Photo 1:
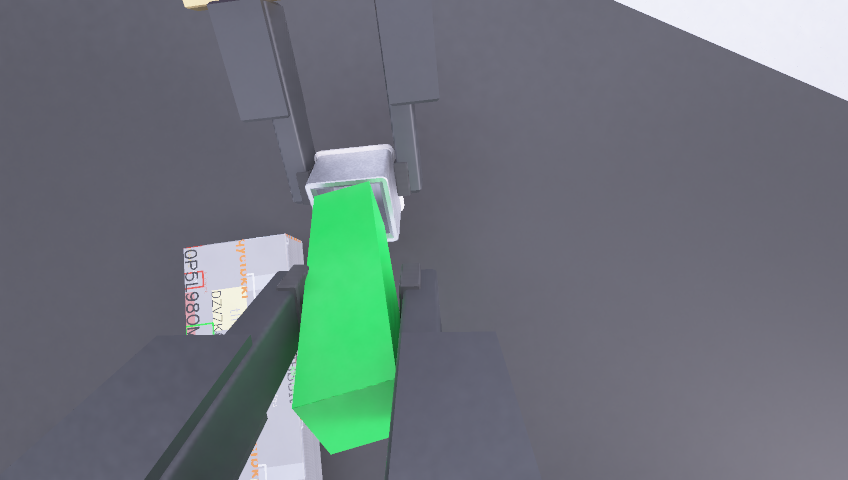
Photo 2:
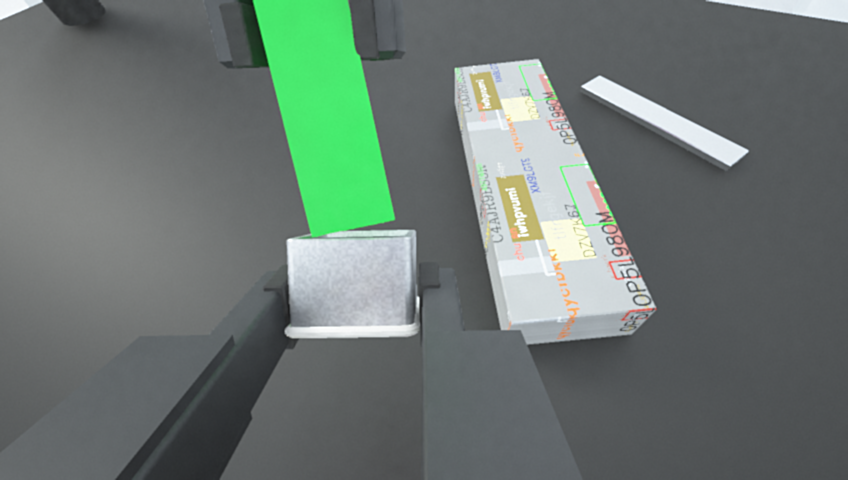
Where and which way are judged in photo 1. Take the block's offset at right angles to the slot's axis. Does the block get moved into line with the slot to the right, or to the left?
right
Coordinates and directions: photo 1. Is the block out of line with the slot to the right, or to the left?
left
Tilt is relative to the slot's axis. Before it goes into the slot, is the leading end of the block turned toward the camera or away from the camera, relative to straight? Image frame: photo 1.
away
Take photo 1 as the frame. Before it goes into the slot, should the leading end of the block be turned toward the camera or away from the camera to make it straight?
toward
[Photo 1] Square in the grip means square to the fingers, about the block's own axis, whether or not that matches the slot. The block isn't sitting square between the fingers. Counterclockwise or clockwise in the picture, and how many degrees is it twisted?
Counterclockwise, 11°
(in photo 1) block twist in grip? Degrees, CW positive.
-11°
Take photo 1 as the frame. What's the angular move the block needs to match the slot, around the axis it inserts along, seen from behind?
5 degrees clockwise
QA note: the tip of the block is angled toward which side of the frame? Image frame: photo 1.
Left
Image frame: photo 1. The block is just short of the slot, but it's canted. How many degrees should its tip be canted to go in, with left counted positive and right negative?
-8°
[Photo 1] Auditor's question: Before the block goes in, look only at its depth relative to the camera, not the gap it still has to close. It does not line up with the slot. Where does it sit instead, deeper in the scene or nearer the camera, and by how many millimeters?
Nearer the camera, 3.3 mm
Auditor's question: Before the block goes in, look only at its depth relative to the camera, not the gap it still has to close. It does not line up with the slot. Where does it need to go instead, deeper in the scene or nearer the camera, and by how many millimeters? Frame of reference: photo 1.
Deeper in the scene, 3.3 mm
